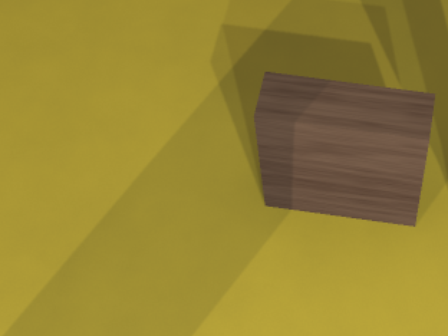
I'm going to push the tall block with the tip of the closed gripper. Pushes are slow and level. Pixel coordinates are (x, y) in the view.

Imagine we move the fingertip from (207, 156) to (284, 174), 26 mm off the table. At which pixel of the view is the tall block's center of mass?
(344, 153)

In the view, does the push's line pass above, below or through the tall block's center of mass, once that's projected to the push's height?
Below it

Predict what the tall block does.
It slides, and turns counterclockwise by about 10° (seen from above).
